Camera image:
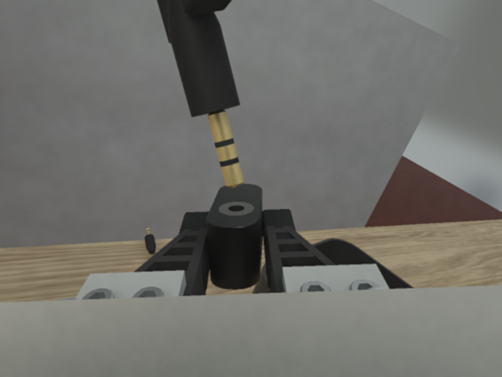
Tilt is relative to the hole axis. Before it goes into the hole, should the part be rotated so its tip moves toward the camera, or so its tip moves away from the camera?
It should be rotated so its tip moves away from the camera.
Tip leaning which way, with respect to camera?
Toward the camera.
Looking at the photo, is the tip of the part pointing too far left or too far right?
It's pointing too far right.
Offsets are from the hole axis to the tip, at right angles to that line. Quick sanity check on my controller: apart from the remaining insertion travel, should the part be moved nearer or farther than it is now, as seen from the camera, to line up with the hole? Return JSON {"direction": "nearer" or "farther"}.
{"direction": "farther"}
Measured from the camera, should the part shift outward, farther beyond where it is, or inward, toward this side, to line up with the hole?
Outward
